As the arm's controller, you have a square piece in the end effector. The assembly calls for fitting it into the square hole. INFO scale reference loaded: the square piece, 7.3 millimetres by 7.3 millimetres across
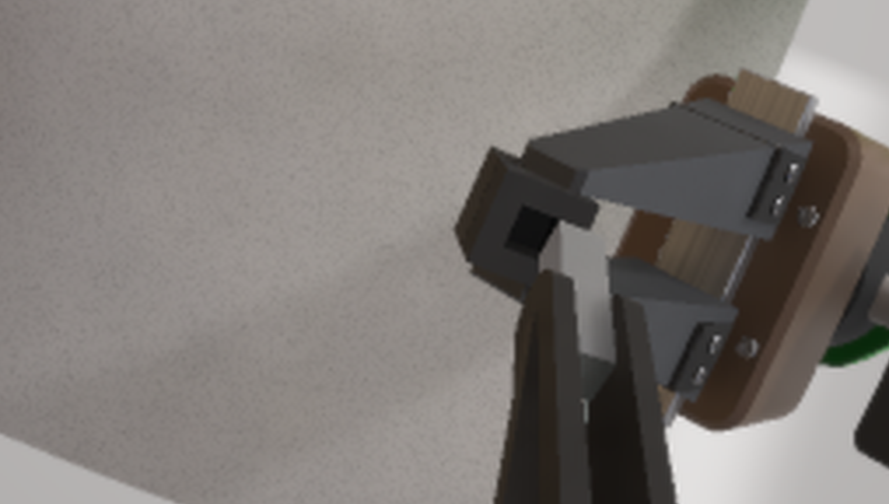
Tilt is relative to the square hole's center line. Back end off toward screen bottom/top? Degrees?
Toward screen bottom, 20°

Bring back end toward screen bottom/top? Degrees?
Toward screen top, 20°

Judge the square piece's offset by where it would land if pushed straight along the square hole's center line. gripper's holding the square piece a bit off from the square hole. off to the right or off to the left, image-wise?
to the right

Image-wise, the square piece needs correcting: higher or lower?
Lower

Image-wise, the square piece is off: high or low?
High

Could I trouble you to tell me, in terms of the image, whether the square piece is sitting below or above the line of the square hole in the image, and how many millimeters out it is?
Above, 4 mm

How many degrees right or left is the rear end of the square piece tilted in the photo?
9° left.
